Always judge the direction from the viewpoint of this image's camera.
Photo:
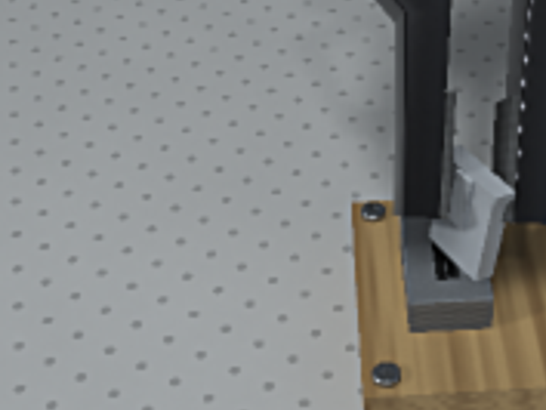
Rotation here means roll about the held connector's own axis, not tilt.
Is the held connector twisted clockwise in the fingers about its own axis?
no
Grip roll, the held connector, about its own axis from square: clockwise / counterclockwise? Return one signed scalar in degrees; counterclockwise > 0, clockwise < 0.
31
